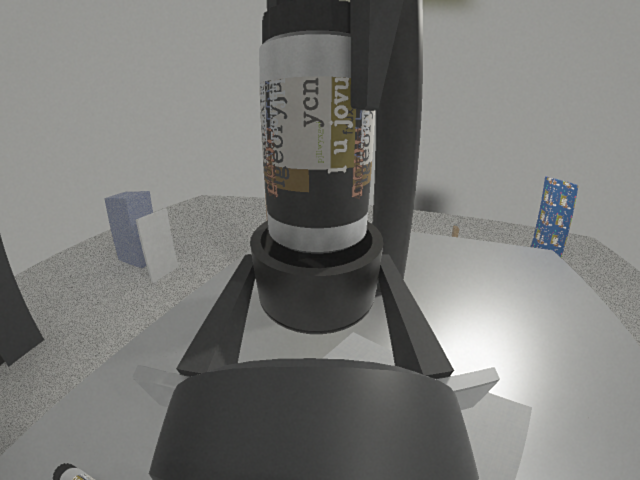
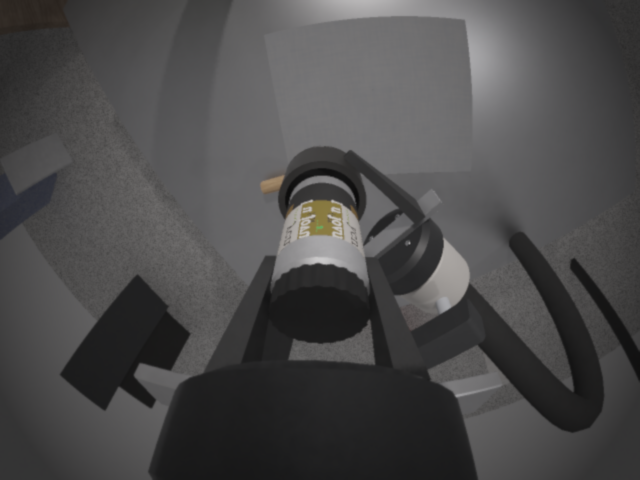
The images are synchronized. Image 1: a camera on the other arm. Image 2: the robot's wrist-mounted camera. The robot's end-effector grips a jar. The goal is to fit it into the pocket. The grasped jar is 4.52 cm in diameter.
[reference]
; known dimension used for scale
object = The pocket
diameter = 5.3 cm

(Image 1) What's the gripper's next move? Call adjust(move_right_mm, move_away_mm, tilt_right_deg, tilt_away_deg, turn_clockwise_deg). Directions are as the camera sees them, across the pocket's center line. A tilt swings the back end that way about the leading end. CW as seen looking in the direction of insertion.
adjust(-0.4, -0.1, 0, 0, 0)
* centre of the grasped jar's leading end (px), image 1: (317, 229)
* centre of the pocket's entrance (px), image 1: (316, 235)
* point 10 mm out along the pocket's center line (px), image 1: (316, 216)
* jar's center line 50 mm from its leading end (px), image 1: (317, 119)
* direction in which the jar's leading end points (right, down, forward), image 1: [0.00, 0.87, 0.50]
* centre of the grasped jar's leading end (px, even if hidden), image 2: (322, 204)
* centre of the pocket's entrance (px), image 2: (322, 202)
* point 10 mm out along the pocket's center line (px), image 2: (321, 210)
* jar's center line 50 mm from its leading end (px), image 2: (321, 251)
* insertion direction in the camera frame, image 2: [0.02, -0.62, 0.79]
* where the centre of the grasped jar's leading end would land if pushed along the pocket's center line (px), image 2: (322, 202)
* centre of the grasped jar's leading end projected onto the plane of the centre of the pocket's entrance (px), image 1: (317, 235)
